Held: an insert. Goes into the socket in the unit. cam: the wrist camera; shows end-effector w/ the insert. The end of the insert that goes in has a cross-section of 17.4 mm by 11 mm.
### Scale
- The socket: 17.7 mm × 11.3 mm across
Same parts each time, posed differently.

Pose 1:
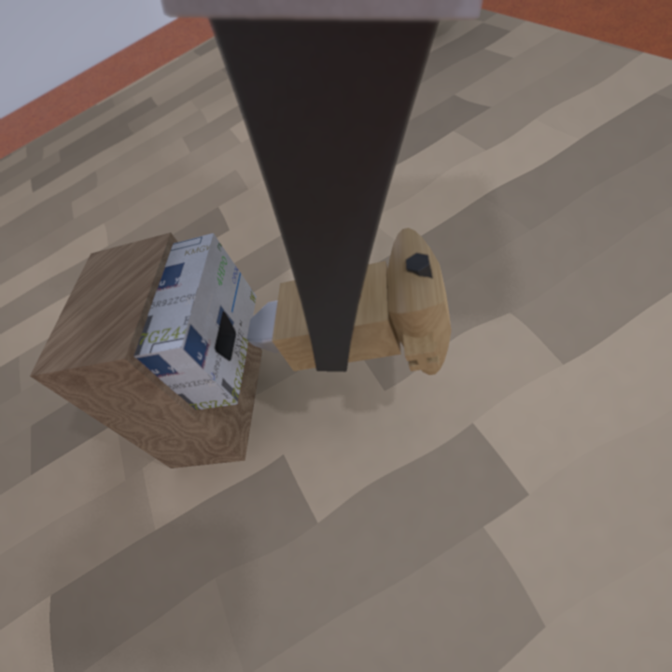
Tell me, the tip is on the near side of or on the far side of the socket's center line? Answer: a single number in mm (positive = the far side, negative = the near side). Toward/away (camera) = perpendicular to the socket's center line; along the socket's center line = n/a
0
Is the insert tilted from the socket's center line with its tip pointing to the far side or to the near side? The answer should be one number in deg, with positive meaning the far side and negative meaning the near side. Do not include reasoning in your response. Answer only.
0
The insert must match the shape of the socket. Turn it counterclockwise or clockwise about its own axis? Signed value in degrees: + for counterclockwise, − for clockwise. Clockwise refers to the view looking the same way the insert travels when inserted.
0
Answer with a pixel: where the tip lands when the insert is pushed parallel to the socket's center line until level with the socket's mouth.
(226, 338)
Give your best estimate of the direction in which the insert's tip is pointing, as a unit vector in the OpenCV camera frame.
[-0.95, 0.17, 0.27]

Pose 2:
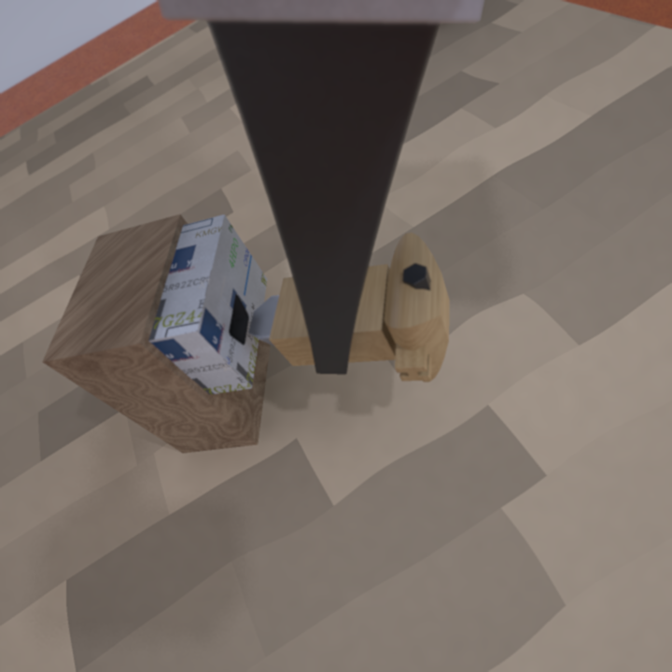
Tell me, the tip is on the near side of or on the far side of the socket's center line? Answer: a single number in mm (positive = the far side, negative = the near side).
4
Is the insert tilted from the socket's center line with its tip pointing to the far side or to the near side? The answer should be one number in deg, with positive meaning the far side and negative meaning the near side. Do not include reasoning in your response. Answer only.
6
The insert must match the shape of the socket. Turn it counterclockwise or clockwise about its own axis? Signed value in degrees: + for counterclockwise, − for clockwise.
-2
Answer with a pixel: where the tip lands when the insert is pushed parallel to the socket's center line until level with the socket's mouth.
(245, 327)
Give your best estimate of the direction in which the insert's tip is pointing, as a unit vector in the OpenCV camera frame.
[-0.93, 0.08, 0.37]

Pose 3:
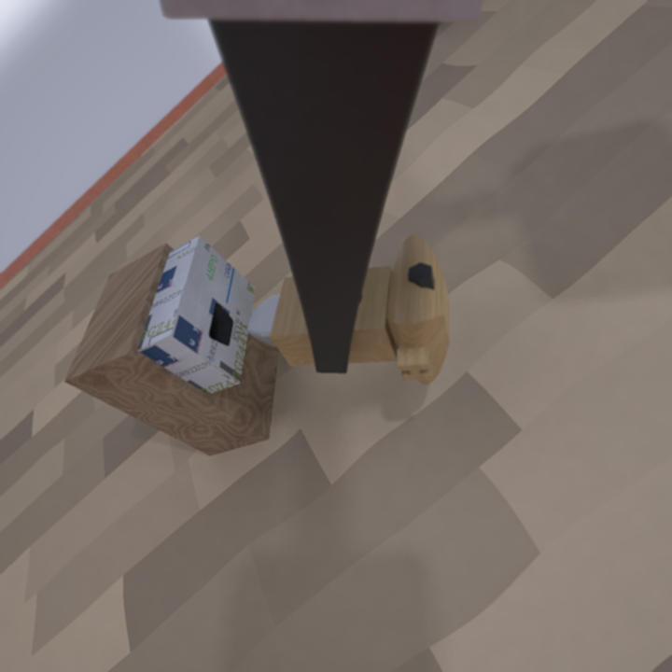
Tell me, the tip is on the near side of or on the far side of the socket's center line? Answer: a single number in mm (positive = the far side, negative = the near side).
-12
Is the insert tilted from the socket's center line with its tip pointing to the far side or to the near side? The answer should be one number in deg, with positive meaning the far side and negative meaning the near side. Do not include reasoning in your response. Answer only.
-4
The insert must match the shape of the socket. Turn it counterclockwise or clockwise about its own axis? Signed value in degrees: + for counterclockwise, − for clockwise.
0
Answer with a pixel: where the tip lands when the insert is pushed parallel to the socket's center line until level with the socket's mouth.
(207, 343)
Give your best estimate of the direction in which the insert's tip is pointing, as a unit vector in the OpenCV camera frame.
[-0.95, 0.07, 0.32]

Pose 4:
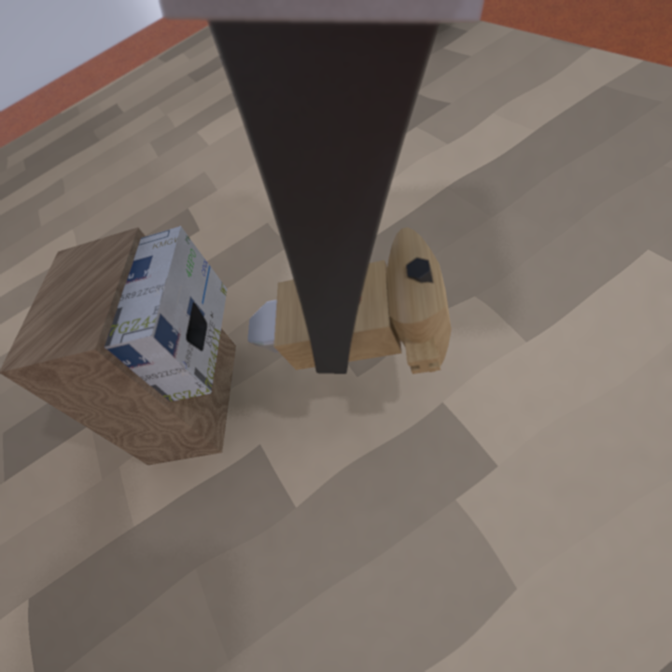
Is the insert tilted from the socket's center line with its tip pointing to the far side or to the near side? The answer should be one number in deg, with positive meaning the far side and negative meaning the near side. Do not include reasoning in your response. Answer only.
3
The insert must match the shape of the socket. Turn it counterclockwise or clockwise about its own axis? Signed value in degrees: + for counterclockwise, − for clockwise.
-7
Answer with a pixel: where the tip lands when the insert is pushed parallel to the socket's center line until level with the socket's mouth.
(200, 345)
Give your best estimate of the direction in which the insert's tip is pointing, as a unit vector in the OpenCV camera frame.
[-0.95, 0.17, 0.27]

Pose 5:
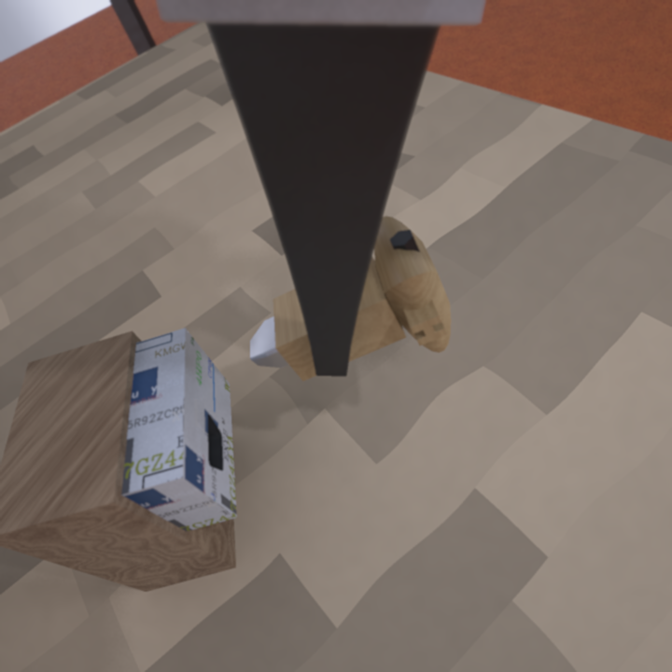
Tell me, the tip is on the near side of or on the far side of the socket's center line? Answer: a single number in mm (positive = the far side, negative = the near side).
14
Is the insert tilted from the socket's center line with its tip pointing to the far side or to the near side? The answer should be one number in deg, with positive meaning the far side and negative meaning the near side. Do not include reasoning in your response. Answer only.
9
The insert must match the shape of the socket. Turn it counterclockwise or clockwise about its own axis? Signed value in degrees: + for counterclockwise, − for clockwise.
9
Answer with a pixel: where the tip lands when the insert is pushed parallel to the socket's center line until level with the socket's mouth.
(209, 367)
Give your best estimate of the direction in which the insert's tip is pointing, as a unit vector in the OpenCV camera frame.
[-0.90, 0.39, 0.21]

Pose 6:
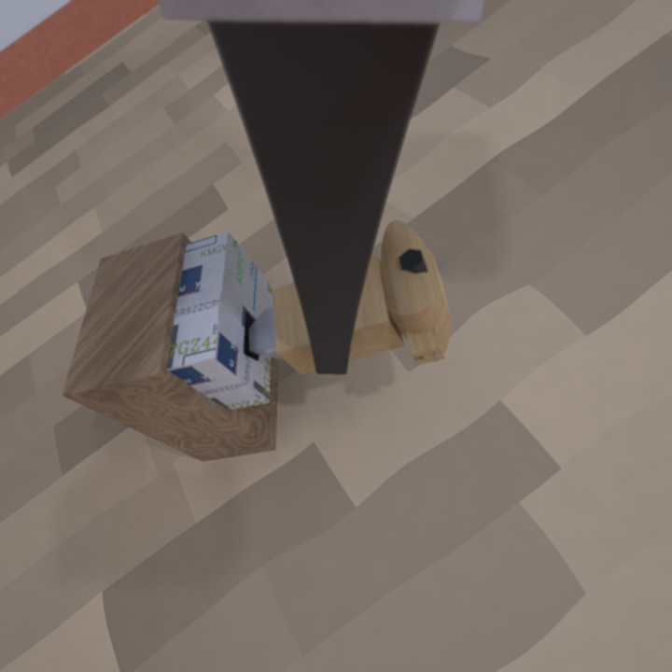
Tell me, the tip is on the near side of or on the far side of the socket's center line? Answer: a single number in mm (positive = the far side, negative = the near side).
-1
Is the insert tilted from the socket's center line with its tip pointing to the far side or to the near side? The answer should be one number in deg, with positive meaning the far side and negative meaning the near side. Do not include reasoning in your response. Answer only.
0
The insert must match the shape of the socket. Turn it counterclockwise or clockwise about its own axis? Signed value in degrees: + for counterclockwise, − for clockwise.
-2
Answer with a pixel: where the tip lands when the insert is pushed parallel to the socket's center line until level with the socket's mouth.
(251, 342)
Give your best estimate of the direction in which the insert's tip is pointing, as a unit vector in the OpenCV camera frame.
[-0.92, 0.27, 0.28]

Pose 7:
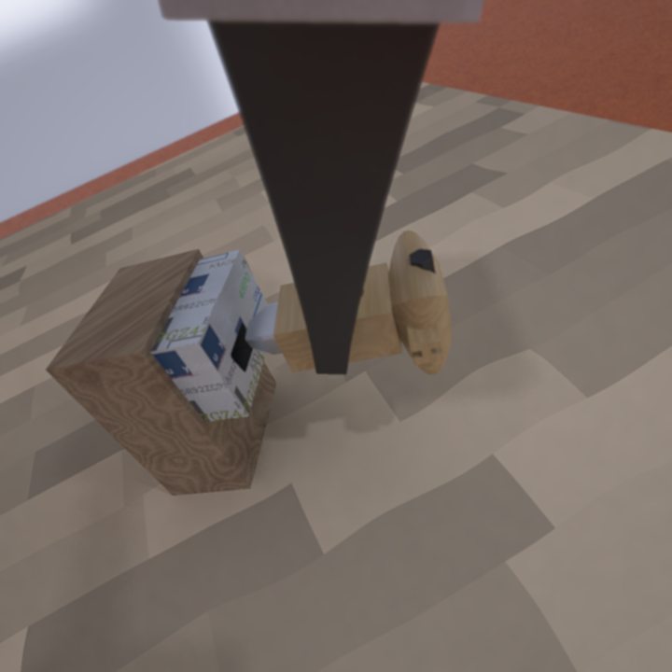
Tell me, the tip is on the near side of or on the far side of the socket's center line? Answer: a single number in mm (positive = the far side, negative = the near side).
-3
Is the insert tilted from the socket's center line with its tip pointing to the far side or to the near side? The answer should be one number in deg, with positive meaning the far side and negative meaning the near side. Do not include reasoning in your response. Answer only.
-5
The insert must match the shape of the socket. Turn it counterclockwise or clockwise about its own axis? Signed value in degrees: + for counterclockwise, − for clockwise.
-3
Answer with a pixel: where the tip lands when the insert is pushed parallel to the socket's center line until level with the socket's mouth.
(236, 337)
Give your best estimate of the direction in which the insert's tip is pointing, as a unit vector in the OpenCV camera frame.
[-0.96, 0.18, 0.19]

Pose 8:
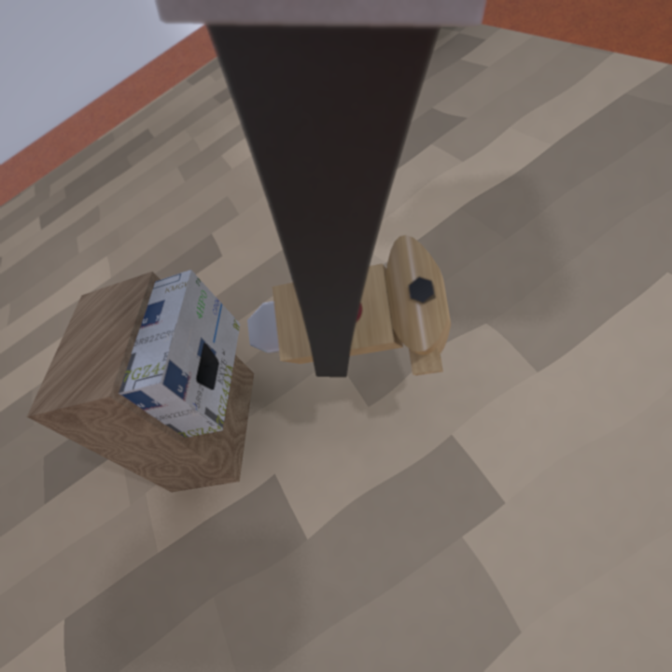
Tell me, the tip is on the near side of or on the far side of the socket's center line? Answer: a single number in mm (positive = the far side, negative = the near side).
-5
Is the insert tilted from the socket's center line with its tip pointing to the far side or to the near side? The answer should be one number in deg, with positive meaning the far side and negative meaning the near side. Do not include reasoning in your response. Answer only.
-2
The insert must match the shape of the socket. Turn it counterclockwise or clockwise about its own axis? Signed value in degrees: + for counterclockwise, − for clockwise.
-30
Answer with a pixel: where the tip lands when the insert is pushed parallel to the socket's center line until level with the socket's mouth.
(195, 348)
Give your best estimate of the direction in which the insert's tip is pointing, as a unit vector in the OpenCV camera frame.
[-0.95, 0.17, 0.27]
